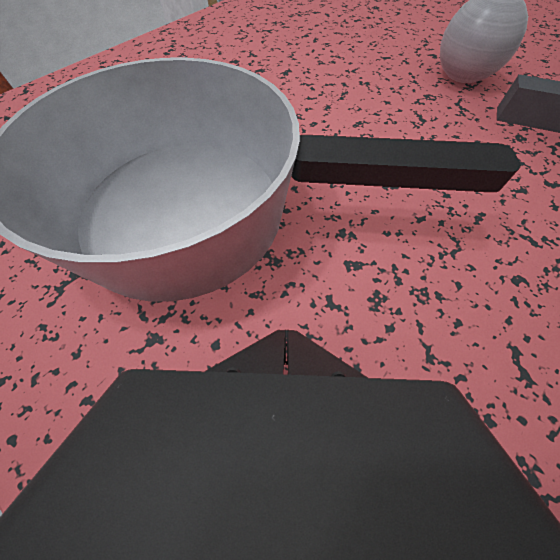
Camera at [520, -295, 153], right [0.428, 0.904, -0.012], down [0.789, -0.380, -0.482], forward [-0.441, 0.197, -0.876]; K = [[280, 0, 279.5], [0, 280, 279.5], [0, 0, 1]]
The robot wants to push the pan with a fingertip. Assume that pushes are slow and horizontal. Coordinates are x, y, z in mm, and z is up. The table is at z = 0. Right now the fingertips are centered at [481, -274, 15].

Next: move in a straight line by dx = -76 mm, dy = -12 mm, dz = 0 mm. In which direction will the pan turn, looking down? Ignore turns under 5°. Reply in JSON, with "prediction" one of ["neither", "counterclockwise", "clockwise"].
{"prediction": "neither"}
